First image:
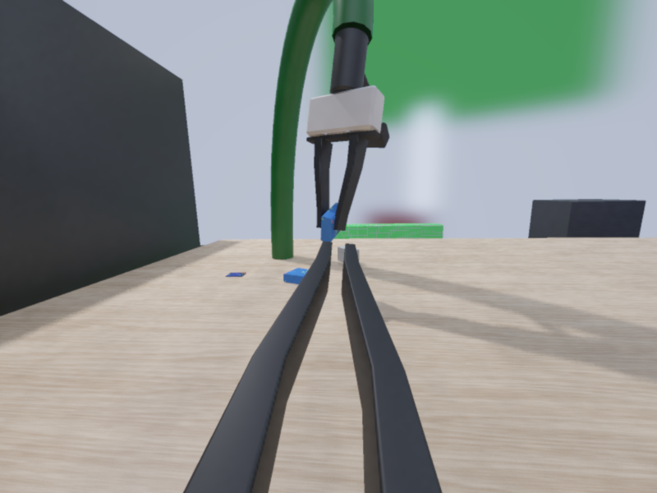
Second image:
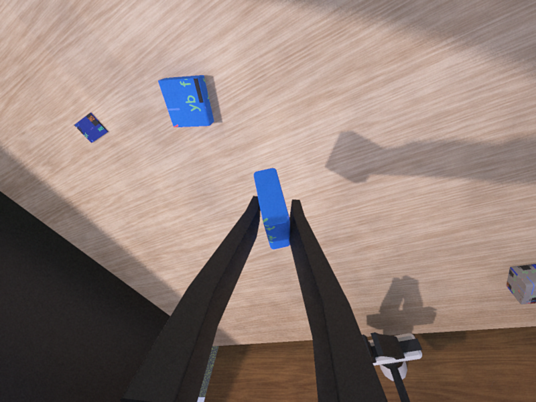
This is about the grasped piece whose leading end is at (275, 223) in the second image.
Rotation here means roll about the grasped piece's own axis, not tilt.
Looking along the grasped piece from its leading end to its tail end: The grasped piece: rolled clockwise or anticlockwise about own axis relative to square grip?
Clockwise
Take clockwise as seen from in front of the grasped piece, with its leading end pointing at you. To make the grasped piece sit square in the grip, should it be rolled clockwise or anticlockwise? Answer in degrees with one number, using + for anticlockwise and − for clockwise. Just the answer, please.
16.6
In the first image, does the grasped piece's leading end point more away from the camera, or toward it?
Toward
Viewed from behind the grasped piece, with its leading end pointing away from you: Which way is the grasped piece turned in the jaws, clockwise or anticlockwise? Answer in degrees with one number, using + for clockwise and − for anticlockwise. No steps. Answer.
-16.6
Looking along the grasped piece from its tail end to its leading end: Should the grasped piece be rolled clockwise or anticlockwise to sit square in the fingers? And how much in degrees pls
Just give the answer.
16.6° clockwise
